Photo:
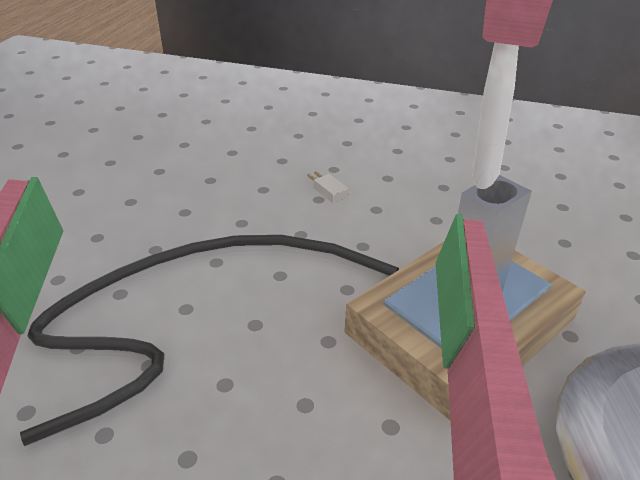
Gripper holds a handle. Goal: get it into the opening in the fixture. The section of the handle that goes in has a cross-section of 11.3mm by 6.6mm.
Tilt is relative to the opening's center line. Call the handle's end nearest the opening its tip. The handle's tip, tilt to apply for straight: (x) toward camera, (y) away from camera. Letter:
y
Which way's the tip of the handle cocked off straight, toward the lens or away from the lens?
Toward
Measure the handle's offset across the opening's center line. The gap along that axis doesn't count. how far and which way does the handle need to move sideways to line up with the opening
5 mm right
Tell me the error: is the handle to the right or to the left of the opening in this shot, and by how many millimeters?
To the left, 5 millimeters
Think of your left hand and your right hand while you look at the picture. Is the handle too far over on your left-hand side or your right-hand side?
It's too far over on the left-hand side.
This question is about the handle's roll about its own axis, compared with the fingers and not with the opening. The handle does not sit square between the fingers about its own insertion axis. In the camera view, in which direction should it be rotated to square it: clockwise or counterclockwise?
Counterclockwise
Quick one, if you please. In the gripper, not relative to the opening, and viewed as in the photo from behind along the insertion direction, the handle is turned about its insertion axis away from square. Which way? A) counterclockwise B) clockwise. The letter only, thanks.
B
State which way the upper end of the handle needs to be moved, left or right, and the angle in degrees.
Right, 3.2 degrees
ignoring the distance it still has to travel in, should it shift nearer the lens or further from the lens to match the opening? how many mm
further from the lens, 7 mm
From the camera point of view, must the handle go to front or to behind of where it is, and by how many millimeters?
To behind, 7 mm
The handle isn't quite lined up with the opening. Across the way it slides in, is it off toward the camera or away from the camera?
toward
